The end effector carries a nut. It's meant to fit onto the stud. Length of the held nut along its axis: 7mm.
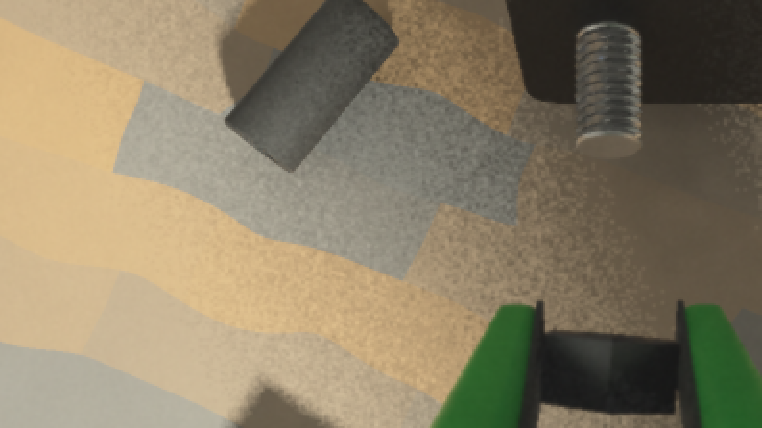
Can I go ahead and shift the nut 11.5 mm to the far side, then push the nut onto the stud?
Not yet. Tilt the nut's tail end 5° right and 11° to the near side, pivoting on its leading end. Then make that move, and slide it straight on.
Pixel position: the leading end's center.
[612, 335]
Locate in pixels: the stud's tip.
[608, 147]
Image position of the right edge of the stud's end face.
[641, 147]
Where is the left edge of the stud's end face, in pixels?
[575, 147]
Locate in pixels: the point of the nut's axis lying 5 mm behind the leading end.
[608, 386]
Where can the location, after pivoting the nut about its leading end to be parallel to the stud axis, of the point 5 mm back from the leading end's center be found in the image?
[612, 386]
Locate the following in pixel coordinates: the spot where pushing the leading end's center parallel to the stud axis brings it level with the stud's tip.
[612, 105]
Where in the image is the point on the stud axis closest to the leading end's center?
[608, 351]
